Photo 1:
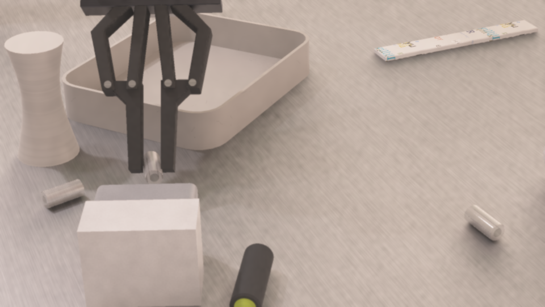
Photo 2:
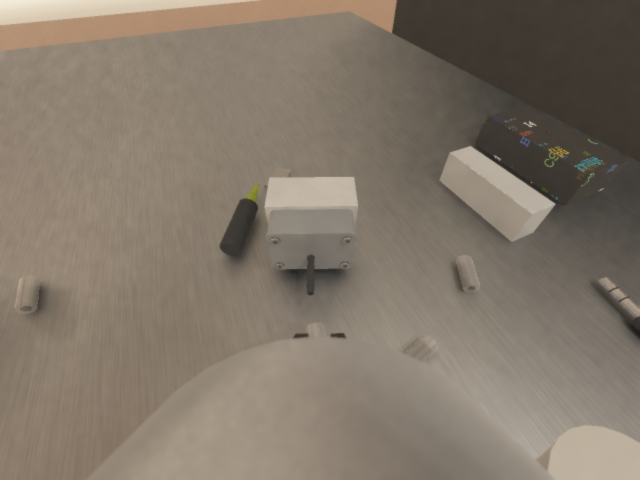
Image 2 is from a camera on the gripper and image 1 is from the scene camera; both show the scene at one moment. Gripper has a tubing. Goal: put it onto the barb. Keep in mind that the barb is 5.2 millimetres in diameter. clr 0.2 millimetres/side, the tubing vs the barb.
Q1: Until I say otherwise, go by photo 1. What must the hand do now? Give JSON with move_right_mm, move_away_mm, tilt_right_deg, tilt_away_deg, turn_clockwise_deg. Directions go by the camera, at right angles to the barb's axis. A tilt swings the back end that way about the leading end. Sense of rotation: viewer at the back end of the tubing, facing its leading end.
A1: {"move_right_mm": 2.5, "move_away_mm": -0.9, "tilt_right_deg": 10, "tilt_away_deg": -3, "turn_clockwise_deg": 0}
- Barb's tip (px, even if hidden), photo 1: [155, 194]
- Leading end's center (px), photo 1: [154, 177]
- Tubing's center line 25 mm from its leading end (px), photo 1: [150, 158]
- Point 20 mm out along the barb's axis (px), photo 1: [158, 177]
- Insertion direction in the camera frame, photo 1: [0.00, 0.47, -0.88]
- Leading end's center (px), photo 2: [314, 326]
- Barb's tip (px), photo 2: [310, 293]
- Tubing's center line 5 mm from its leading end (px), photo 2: [316, 334]
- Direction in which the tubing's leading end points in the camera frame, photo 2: [-0.19, -0.75, 0.64]
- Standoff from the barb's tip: 21 mm
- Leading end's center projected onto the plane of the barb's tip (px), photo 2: [314, 293]
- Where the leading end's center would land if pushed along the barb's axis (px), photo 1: [151, 195]
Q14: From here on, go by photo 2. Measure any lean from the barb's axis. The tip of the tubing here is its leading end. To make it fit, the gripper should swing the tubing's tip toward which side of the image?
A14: Right
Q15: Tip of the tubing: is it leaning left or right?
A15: Left.
